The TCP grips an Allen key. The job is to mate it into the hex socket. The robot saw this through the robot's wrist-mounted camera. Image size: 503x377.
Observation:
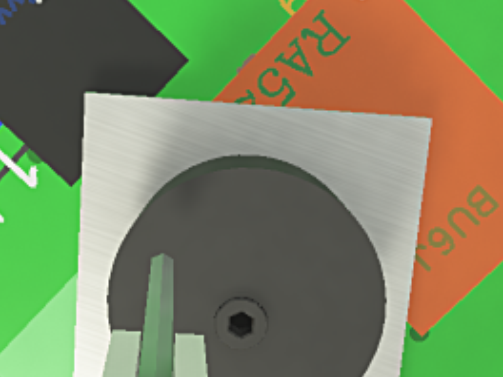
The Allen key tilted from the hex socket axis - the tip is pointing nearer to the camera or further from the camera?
nearer

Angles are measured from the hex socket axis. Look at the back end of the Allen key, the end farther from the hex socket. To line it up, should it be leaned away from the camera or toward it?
Toward it

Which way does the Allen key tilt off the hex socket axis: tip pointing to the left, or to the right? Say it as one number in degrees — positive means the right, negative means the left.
-4.3

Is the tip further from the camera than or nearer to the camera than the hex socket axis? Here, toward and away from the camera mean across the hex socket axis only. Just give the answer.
nearer

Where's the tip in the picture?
(162, 264)

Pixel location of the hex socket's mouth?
(241, 324)

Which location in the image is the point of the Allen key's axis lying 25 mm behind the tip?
(160, 300)

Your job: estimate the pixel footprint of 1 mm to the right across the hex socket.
4.2

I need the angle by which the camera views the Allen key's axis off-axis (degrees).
15.7°

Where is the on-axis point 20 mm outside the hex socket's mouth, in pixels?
(242, 353)

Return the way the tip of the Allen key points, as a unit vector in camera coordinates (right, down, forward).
[-0.04, -0.24, 0.97]

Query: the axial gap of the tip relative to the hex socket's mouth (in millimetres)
9.8 mm

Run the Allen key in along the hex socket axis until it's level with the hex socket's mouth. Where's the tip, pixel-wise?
(166, 255)
